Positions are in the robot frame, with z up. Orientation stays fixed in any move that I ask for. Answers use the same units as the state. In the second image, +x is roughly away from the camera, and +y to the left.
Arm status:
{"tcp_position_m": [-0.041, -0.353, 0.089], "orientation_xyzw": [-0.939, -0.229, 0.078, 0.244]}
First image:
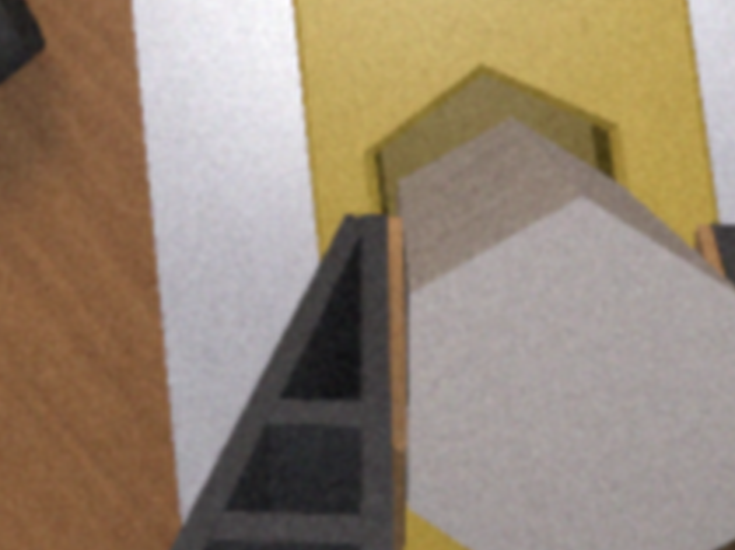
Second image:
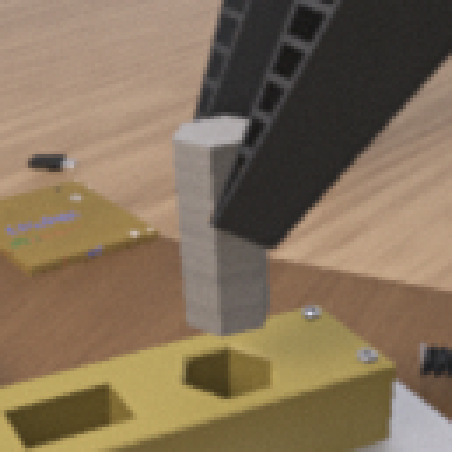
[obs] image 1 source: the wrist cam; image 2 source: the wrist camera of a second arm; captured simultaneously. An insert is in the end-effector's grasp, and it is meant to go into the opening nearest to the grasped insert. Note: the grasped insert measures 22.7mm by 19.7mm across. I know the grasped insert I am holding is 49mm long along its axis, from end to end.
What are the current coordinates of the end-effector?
[-0.041, -0.353, 0.089]

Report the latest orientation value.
[-0.939, -0.229, 0.078, 0.244]
